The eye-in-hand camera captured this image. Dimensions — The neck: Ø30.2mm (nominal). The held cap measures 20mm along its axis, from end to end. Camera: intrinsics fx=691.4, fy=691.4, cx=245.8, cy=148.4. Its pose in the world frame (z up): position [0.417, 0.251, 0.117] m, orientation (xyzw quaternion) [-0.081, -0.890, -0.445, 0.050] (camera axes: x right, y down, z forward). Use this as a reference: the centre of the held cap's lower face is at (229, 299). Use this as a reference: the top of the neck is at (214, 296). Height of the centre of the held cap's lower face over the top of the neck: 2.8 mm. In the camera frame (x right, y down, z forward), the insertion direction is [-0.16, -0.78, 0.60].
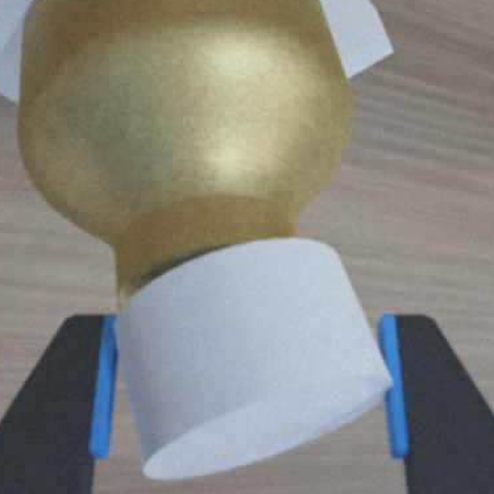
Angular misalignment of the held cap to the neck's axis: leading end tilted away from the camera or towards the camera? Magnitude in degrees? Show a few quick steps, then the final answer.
If it were straight, the held cap would be seen about 65° from end-on
It's seen about 68° from end-on
Its tail end leans 68 - 65 = 3° away from the camera, so its leading end points towards the camera
So: 3 degrees towards
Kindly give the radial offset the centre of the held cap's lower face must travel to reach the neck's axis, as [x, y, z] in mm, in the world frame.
[2.5, 4.0, 0.0]
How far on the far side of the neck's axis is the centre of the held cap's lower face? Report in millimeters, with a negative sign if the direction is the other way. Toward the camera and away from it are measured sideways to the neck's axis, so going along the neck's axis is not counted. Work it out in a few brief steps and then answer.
Leading end at (229, 299), neck at (214, 296)
Gap along the axis ≈ 2.8 mm
Pushed straight on, it lands at (226, 282)
Its miss has a component of 11.8 px towards the camera
Scale that way ≈ 2.84 px/mm
Offset = 11.8 / 2.84 = 4.2 mm
So: -4.2
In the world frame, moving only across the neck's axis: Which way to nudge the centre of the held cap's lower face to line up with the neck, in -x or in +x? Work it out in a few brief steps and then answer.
Move right ≈ -2.3 mm, along [-1.00, 0.06, 0.00]
Move away from the camera ≈ 4.2 mm, along [0.06, 1.00, 0.00]
x: -2.3 × -1.0 + 4.2 × 0.06 = 2.6 mm
So: +x
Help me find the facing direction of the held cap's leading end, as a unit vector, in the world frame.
[0.14, -0.06, -0.99]
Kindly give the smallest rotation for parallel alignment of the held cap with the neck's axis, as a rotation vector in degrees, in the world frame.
[4, 8, 0]
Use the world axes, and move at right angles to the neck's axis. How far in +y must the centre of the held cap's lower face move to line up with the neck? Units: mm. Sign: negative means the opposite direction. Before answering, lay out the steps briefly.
Move right ≈ -2.3 mm, along [-1.00, 0.06, 0.00]
Move away from the camera ≈ 4.2 mm, along [0.06, 1.00, 0.00]
y: -2.3 × 0.06 + 4.2 × 1.0 = 4.1 mm
So: 4.1
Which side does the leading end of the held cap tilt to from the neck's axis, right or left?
Left
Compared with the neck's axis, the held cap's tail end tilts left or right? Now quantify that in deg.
8 degrees right
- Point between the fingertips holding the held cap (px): (249, 318)
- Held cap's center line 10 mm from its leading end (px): (249, 362)
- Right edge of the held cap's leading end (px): (338, 265)
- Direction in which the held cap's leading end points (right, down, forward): [-0.30, -0.79, 0.54]
